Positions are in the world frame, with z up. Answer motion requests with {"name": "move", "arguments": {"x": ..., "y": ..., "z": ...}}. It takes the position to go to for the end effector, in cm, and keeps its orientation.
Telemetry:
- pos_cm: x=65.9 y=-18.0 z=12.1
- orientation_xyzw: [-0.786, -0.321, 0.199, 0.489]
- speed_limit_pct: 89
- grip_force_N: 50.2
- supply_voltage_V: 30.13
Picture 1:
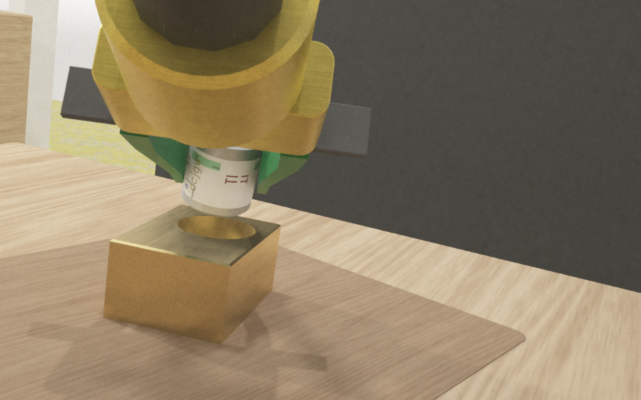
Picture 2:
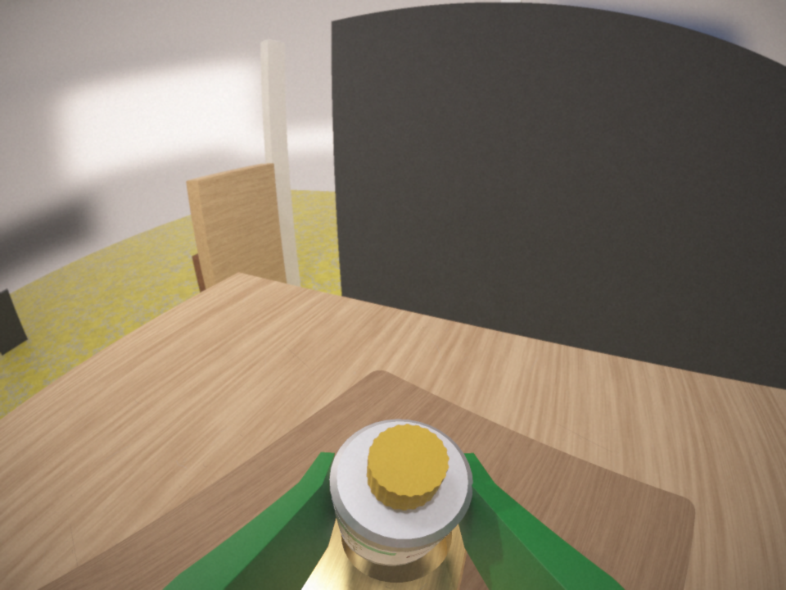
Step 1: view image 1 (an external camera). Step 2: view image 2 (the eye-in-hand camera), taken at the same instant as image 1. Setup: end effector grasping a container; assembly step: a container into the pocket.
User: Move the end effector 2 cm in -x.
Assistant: {"name": "move", "arguments": {"x": 63.9, "y": -18.0, "z": 12.1}}
